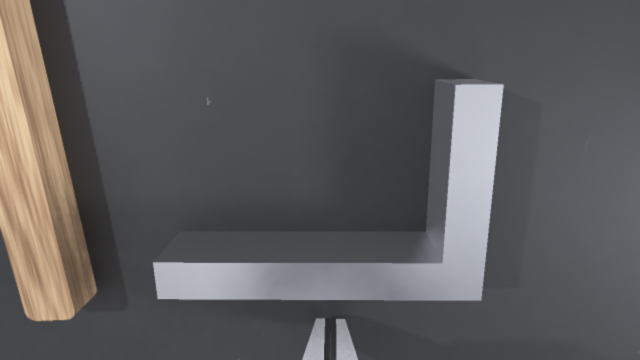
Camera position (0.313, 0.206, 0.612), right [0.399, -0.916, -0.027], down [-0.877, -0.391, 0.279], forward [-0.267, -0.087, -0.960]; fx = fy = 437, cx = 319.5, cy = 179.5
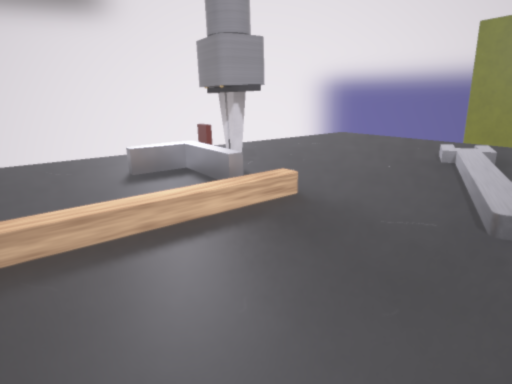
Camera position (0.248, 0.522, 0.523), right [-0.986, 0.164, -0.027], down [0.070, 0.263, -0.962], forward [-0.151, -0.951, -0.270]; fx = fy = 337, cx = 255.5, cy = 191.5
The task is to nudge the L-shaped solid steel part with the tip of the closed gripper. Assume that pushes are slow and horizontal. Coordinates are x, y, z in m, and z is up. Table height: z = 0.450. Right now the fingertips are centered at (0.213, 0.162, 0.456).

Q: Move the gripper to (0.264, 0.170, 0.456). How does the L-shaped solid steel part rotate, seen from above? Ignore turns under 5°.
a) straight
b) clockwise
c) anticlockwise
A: a
